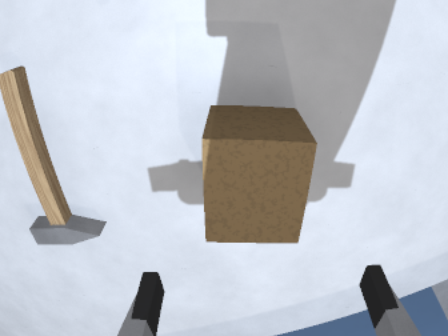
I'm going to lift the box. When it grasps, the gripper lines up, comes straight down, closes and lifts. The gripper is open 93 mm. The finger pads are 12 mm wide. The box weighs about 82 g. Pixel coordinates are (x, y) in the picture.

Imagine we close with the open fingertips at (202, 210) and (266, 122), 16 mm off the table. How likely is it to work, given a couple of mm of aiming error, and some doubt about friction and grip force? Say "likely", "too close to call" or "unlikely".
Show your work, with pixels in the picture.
Way in: a finger hits the box at (280, 141).
Answer: unlikely
